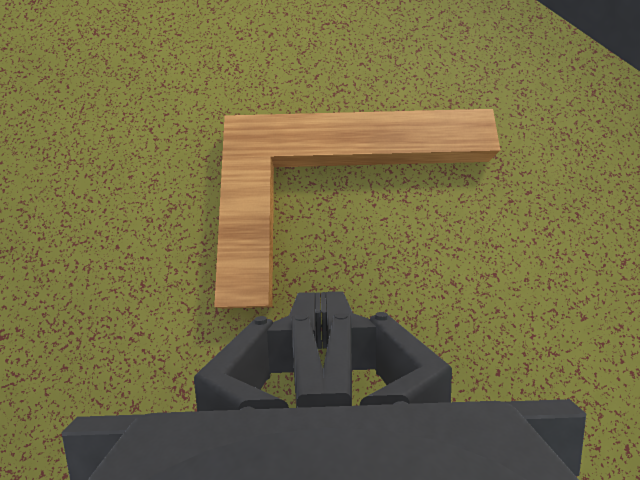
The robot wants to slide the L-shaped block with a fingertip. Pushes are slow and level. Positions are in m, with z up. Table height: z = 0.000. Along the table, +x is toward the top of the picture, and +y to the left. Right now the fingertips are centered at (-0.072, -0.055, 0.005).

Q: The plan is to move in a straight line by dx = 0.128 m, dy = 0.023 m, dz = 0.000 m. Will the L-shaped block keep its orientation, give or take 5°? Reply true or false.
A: false
